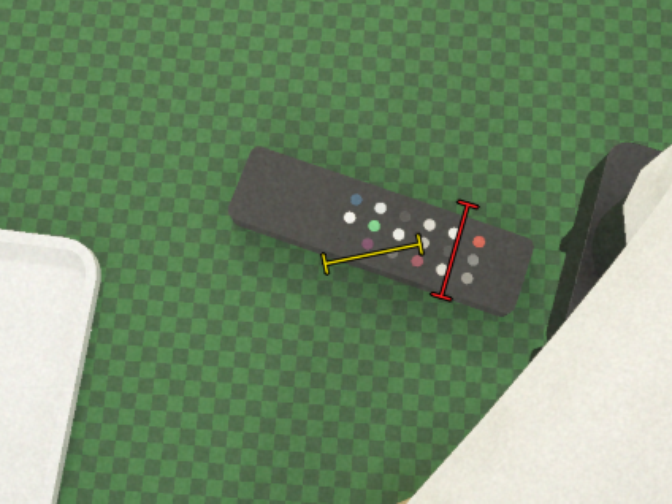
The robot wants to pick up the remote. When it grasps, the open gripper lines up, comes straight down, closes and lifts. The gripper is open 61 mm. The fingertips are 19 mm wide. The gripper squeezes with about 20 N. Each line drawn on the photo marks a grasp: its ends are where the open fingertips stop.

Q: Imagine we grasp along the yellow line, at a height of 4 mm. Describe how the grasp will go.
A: A finger hits the remote on the way in.
